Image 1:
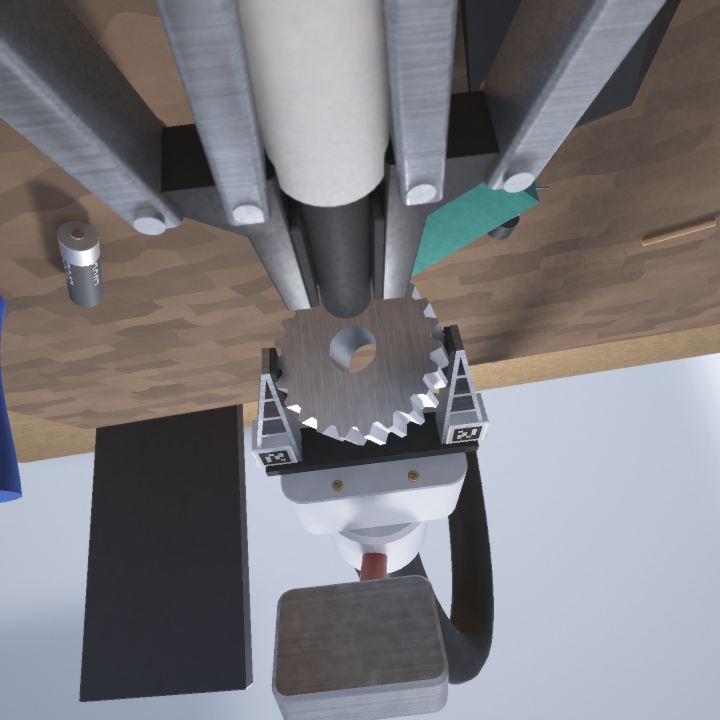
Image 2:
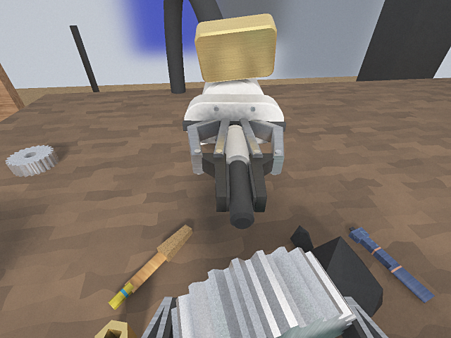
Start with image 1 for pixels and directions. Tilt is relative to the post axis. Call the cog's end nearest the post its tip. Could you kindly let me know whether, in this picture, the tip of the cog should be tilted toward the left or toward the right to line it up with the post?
The tip should be tilted toward the right.

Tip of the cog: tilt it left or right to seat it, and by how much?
Right by 16°

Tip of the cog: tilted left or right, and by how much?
Left by 16°

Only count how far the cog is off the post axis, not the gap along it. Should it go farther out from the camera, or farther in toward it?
Farther out from the camera, 1.2 mm.
